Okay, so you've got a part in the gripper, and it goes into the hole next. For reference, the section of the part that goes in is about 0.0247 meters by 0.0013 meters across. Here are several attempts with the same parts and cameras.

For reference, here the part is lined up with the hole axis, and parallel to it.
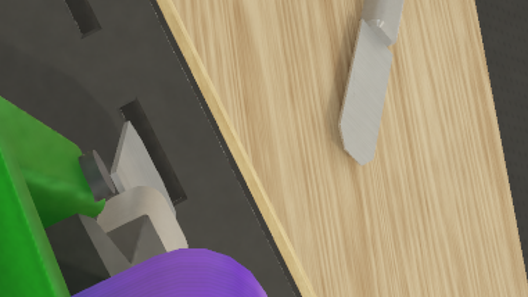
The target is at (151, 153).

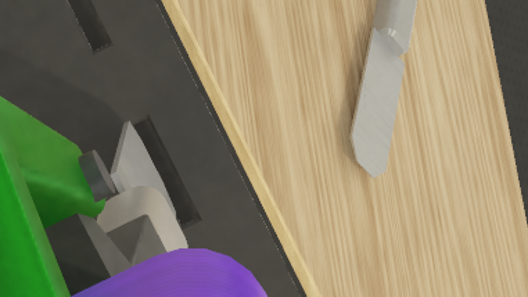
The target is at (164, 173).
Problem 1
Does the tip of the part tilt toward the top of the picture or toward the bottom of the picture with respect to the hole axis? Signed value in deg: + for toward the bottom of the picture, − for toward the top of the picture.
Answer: 0
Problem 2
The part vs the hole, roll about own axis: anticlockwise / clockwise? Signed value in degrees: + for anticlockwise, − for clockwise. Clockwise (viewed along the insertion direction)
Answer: 0
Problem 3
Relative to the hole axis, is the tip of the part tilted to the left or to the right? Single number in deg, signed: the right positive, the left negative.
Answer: 0
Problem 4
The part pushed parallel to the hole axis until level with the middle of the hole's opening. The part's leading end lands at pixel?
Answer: (151, 161)
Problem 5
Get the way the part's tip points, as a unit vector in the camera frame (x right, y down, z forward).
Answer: [0.00, -0.23, 0.97]

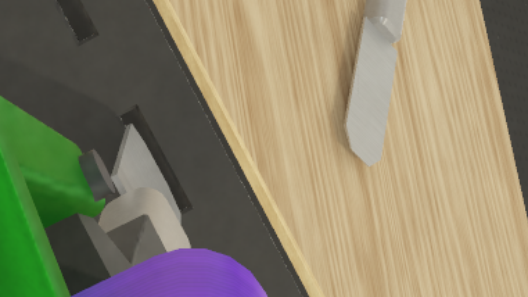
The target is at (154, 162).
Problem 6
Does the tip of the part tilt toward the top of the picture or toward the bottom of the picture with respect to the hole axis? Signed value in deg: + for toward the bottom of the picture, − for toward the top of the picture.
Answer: 0
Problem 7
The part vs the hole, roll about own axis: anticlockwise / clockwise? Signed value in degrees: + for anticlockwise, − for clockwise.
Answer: 0
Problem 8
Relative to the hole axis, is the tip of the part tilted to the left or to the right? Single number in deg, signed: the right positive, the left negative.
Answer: 1
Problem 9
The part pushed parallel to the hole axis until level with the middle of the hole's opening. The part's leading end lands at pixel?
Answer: (154, 163)
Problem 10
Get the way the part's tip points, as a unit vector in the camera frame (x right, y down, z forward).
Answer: [0.01, -0.22, 0.98]

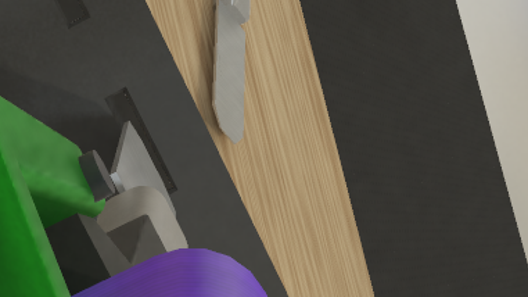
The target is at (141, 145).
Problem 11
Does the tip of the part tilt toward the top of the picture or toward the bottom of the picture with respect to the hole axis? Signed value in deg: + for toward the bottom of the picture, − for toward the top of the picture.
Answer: 1
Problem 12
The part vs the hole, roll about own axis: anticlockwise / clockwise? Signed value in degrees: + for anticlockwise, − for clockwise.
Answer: 0
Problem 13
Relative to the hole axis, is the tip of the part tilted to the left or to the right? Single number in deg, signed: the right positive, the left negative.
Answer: 15
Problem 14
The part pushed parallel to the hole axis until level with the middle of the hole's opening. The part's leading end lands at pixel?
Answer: (148, 159)
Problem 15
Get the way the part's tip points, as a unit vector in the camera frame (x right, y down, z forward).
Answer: [0.00, -0.23, 0.97]

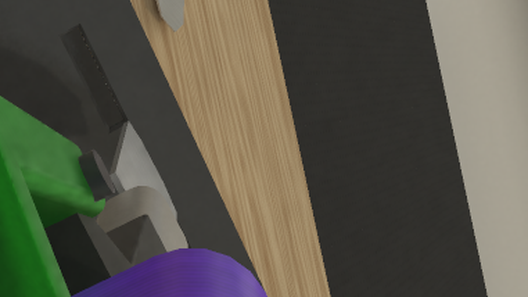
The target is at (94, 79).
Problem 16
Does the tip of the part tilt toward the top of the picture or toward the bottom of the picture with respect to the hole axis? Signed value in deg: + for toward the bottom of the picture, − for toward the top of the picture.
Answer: 11
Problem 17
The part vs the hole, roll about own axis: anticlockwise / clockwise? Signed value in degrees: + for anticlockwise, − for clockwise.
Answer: 1
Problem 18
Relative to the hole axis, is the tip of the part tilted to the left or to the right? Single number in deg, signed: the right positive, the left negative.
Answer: 18
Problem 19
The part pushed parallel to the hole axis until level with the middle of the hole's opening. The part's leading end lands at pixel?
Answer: (131, 137)
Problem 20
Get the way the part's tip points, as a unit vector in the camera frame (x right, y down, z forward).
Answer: [0.00, -0.23, 0.97]

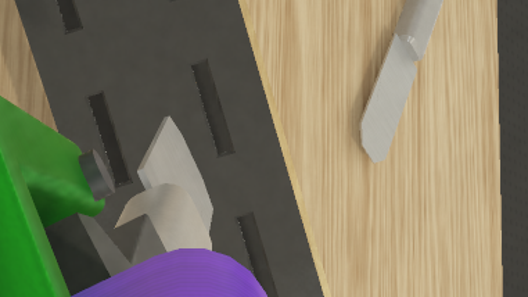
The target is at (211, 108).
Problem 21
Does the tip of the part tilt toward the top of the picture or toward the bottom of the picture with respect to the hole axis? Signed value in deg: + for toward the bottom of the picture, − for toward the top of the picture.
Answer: 0
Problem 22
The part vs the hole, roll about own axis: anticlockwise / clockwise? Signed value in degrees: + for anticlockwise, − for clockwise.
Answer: 8
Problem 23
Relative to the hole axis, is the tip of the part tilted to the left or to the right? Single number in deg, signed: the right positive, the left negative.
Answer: 3
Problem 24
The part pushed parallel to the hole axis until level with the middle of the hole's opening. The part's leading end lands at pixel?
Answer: (193, 116)
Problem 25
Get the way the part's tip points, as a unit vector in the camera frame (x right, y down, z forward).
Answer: [0.07, -0.23, 0.97]

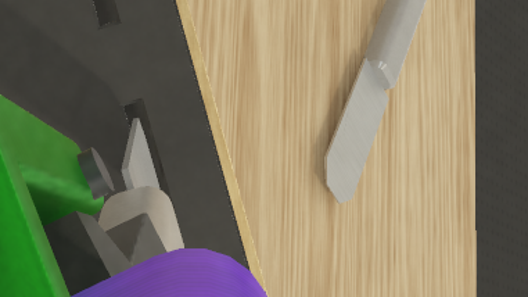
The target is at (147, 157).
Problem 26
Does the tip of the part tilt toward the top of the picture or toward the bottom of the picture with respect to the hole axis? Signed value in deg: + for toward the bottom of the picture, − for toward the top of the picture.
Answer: 0
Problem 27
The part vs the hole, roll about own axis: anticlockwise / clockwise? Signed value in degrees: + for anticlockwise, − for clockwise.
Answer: 0
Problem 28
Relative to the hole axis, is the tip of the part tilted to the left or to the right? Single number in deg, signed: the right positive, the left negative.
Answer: 0
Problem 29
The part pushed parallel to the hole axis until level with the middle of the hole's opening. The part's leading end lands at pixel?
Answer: (151, 158)
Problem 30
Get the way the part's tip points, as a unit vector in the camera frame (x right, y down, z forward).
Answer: [0.00, -0.23, 0.97]

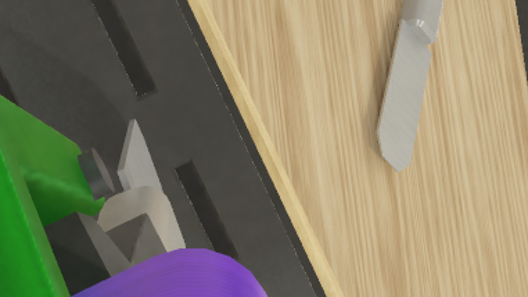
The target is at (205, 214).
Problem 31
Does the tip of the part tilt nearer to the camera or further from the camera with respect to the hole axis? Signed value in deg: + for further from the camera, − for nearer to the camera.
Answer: 4
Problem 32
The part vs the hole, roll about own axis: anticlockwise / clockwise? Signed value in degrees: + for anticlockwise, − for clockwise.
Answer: -6
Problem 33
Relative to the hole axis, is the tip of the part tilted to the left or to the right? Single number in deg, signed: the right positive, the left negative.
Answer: -1
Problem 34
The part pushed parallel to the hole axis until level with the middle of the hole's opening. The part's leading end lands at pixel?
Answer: (151, 154)
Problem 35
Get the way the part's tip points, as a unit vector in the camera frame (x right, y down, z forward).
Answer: [0.00, -0.23, 0.97]
